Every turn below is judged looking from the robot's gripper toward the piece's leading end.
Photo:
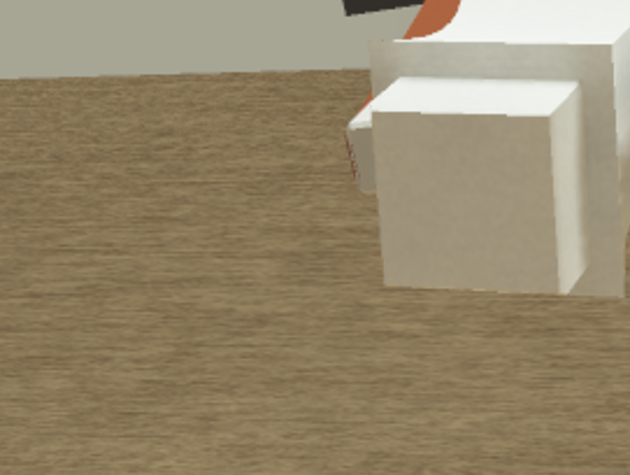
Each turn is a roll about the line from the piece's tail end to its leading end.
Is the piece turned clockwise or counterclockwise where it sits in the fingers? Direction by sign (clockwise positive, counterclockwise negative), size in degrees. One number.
-8.8
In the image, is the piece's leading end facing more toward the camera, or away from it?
toward
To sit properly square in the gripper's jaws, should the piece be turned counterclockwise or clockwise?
clockwise
